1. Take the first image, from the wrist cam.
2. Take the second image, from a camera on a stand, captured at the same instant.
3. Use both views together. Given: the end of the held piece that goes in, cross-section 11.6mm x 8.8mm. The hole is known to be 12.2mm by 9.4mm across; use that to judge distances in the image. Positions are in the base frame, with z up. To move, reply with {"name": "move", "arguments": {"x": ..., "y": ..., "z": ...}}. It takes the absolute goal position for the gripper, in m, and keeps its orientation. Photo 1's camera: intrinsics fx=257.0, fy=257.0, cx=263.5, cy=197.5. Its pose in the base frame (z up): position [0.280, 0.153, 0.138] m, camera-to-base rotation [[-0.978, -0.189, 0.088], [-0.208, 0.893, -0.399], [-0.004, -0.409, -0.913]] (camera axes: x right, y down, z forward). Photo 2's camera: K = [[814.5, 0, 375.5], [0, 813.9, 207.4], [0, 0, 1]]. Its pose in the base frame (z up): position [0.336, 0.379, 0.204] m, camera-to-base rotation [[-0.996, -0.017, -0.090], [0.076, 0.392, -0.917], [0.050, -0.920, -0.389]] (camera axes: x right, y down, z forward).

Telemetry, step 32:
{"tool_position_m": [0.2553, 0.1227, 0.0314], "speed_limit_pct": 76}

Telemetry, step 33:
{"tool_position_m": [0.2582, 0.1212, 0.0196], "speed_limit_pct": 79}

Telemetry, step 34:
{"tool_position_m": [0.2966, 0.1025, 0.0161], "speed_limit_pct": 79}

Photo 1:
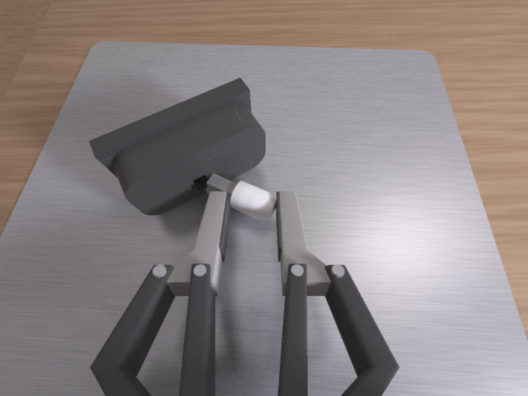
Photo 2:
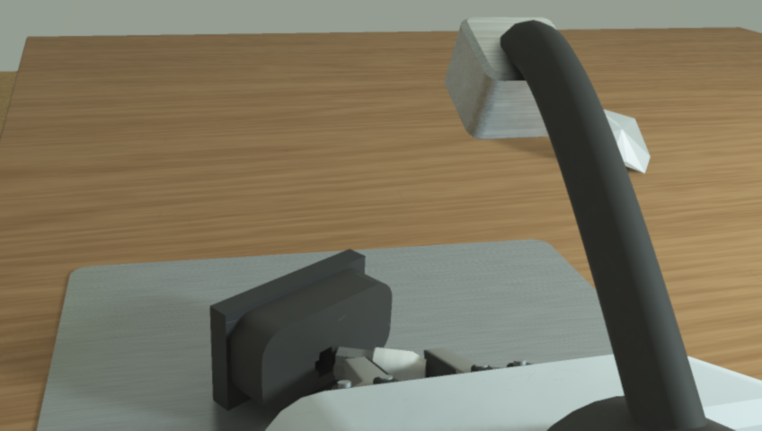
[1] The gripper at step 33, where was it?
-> [0.2582, 0.1212, 0.0196]

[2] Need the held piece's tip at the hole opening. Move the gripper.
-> {"name": "move", "arguments": {"x": 0.3012, "y": 0.1041, "z": 0.0176}}
